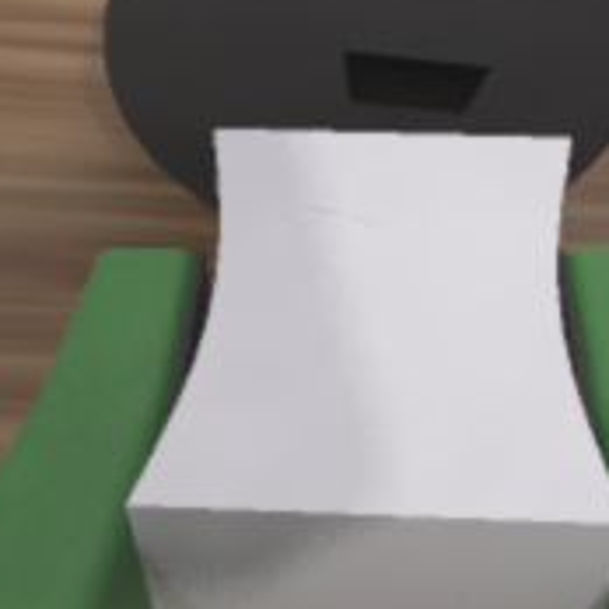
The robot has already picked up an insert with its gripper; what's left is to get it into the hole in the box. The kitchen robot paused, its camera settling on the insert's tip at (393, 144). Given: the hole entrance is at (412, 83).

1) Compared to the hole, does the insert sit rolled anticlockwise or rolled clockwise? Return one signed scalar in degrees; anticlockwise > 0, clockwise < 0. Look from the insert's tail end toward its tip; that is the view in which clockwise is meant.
+8

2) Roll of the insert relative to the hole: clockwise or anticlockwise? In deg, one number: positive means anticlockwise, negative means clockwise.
+8

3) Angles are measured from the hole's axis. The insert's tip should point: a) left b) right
a

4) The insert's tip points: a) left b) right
b

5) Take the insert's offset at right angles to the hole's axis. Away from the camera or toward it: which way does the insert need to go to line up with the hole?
toward

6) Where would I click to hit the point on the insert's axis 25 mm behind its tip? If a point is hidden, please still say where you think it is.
(386, 319)

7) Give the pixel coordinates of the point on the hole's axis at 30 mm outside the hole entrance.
(419, 277)

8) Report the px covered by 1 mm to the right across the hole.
8.0

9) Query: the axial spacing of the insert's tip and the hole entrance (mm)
7.7

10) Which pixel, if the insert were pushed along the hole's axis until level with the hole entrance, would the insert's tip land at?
(393, 101)

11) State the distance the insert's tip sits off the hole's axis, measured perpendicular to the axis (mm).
3.7
